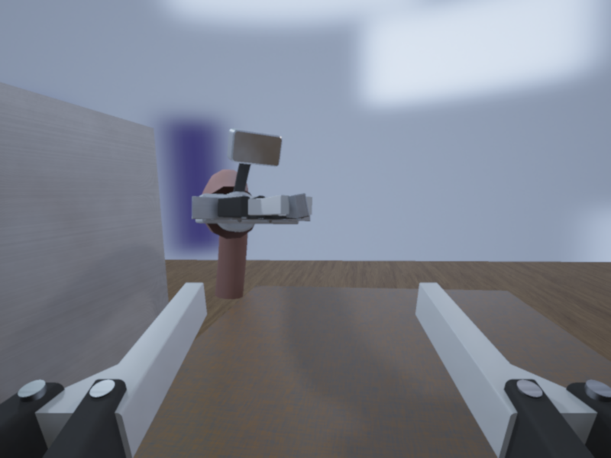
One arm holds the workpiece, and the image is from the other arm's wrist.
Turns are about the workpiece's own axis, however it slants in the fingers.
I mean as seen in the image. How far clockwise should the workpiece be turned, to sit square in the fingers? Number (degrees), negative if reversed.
+13
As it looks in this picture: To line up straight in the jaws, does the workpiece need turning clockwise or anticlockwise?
clockwise
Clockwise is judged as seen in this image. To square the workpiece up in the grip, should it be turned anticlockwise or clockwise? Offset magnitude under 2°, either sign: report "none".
clockwise
